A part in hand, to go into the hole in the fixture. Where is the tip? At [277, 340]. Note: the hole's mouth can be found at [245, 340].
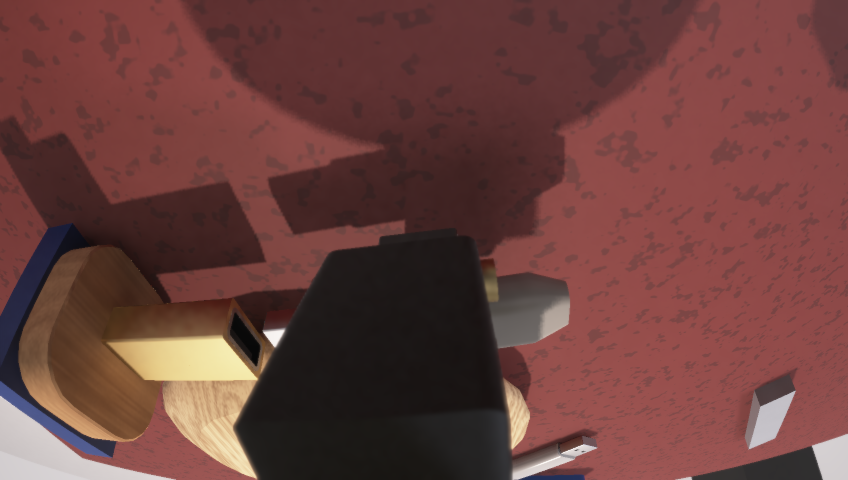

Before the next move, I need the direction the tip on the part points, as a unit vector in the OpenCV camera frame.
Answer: [-0.98, 0.15, 0.12]
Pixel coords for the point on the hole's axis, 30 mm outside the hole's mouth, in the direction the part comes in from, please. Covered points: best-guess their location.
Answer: [397, 329]
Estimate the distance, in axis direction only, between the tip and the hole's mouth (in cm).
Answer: 0.79 cm
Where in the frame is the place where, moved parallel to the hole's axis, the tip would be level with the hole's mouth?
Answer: [240, 342]
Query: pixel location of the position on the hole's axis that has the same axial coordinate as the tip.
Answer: [282, 338]
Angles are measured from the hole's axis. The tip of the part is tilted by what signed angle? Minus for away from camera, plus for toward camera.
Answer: -3°
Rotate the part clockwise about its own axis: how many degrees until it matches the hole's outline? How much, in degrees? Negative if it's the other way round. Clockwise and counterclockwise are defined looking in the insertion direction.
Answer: -2
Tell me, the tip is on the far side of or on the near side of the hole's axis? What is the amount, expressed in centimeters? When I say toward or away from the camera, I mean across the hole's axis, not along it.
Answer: near side, 0.25 cm
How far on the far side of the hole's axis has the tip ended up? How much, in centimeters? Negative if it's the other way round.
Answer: -0.25
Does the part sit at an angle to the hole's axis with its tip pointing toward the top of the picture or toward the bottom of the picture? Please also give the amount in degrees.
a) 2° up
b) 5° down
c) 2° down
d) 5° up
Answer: c
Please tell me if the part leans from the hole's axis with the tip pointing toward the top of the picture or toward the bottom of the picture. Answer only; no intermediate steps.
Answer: down
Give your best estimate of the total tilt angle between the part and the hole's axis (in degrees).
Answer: 3°
